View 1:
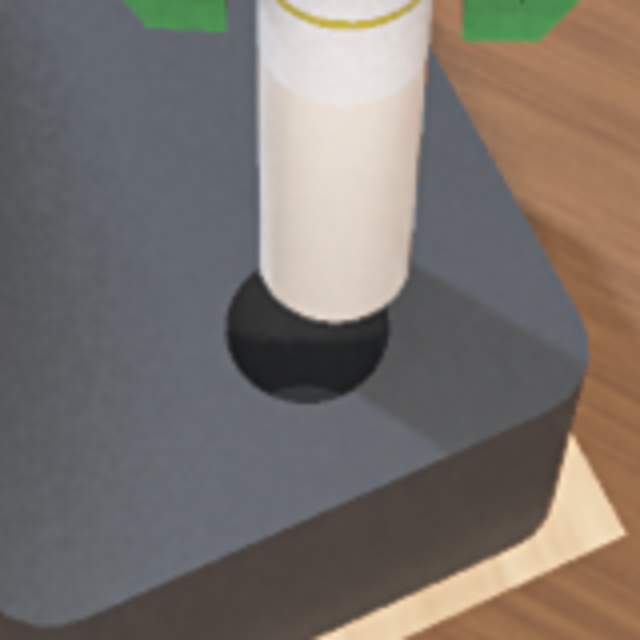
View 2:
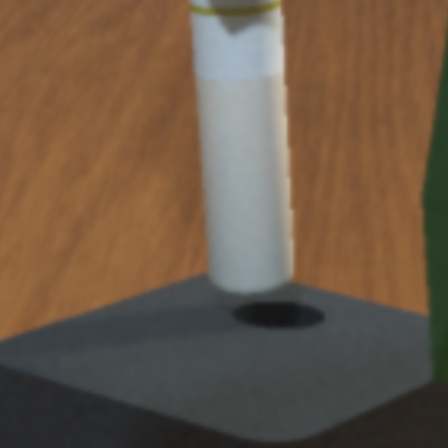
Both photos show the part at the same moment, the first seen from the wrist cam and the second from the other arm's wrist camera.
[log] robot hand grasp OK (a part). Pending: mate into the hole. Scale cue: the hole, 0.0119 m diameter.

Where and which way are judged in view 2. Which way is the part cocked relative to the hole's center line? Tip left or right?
Right
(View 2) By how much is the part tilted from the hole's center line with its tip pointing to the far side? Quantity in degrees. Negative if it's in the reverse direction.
3
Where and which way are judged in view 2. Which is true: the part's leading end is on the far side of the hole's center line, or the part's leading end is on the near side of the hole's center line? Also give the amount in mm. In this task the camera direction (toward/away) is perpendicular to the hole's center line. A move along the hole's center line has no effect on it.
Far side, 0.1 mm
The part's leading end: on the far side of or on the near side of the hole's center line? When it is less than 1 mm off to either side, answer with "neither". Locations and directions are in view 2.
neither
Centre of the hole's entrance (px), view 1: [307, 327]
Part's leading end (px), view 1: [334, 262]
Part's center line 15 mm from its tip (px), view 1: [339, 142]
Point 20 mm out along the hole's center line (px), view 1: [311, 198]
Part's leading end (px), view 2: [251, 280]
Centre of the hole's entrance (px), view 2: [278, 314]
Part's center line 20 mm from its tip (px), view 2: [242, 124]
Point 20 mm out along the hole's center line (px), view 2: [285, 159]
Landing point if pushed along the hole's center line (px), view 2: [250, 313]
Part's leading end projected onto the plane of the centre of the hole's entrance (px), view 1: [333, 289]
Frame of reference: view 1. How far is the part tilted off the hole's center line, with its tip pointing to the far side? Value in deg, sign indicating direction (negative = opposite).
-6
